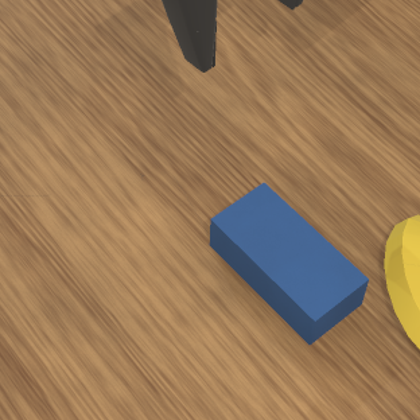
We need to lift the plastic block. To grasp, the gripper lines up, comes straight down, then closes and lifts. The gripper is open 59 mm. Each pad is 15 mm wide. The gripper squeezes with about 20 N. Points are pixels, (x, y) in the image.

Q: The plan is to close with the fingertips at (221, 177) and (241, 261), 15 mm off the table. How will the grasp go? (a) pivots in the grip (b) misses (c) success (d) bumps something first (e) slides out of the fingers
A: d
